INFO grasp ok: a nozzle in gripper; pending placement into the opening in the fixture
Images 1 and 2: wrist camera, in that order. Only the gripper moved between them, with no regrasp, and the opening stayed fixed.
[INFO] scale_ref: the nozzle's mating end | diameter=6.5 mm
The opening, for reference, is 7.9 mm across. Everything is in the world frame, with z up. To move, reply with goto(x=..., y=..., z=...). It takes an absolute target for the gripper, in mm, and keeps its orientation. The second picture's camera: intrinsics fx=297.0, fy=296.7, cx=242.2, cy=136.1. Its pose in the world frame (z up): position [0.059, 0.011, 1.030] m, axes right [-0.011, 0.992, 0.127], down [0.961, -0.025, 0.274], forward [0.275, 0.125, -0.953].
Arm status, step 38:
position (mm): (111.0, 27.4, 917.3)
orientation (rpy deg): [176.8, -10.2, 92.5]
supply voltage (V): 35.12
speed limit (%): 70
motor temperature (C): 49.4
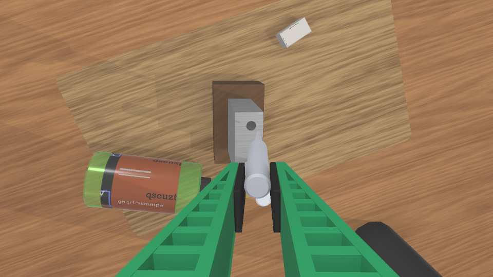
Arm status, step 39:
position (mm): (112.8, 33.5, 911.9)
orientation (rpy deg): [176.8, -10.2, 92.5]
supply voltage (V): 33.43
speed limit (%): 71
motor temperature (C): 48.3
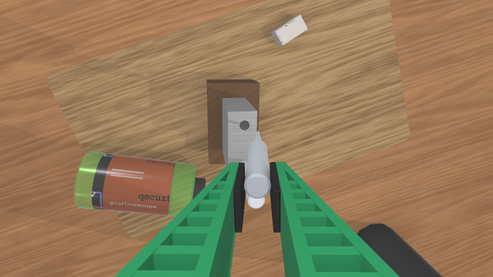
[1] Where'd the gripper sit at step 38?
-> (111.0, 27.4, 917.3)

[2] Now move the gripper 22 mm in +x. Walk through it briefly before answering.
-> Now at (112.8, 33.5, 911.9)
Move by (22.0, 0.0, 0.0)
x: 112.8 + 22.0 = 134.8
y: 33.5 + 0.0 = 33.5
z: 911.9 + 0.0 = 911.9
Final answer: goto(x=134.8, y=33.5, z=911.9)
